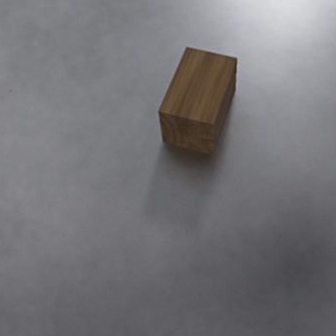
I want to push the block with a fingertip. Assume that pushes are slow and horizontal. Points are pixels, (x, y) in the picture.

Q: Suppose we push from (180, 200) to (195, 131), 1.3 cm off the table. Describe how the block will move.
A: It slides along with almost no turn.
